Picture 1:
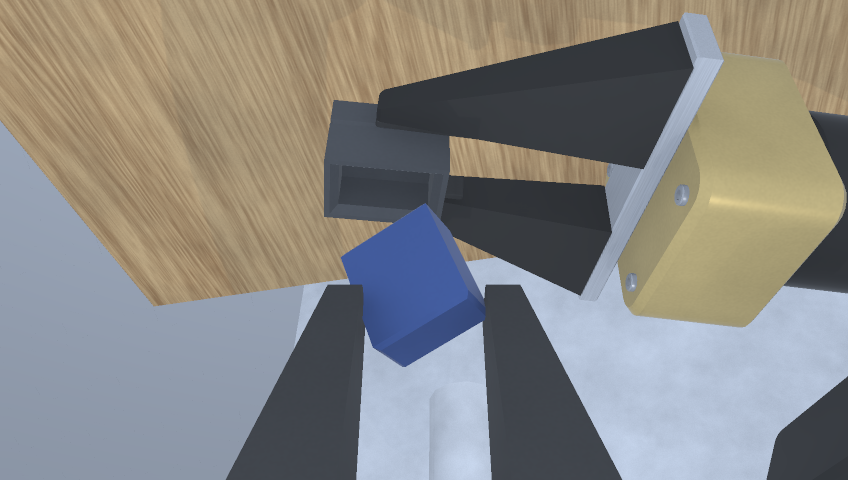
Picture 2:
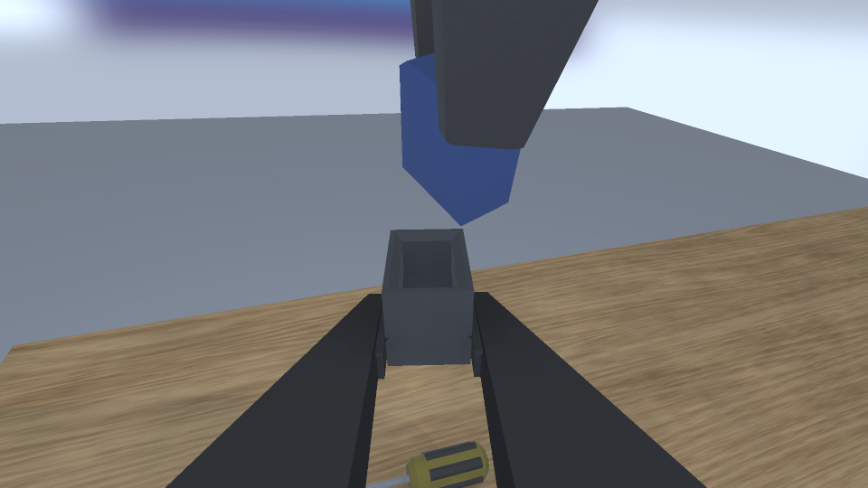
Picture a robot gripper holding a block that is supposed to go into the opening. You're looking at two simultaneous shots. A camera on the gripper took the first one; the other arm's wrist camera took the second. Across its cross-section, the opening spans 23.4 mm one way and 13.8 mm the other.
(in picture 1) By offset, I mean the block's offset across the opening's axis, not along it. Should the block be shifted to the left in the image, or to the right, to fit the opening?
It should be shifted to the left.
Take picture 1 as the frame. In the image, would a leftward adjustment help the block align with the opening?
Yes
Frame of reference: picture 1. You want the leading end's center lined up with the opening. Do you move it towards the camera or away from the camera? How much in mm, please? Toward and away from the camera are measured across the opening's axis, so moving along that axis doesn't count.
Away, 6.0 mm
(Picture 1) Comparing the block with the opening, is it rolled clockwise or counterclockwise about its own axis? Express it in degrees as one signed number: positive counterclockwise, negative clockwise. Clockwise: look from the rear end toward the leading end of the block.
34
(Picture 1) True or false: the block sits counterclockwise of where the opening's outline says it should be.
True.
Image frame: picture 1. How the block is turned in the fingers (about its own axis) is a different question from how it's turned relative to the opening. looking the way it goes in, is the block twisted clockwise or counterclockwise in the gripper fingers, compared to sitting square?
counterclockwise
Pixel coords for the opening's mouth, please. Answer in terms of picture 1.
(384, 194)
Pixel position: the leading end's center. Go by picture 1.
(394, 240)
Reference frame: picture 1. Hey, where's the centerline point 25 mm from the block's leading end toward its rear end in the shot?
(433, 329)
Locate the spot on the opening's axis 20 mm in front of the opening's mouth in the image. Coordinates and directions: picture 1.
(380, 257)
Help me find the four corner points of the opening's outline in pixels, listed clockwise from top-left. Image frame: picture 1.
(338, 170), (434, 179), (427, 217), (337, 209)
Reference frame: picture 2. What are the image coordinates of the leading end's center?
(453, 187)
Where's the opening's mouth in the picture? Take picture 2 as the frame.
(427, 256)
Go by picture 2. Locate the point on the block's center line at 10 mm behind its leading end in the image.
(456, 151)
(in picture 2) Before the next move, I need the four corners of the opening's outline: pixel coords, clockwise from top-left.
(401, 235), (451, 234), (457, 282), (397, 283)
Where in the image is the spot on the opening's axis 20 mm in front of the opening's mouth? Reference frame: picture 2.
(426, 181)
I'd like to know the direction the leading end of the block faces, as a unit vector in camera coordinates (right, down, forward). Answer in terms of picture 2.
[-0.03, 0.65, 0.76]
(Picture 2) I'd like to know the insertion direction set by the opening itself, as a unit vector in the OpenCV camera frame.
[0.01, 0.87, 0.49]
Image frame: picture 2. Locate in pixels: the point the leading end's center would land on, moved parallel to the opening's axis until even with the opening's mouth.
(452, 262)
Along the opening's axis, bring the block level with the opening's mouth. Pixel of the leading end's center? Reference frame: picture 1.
(398, 178)
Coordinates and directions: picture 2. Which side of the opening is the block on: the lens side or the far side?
the lens side
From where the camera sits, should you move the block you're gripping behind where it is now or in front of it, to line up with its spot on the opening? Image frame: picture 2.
Behind
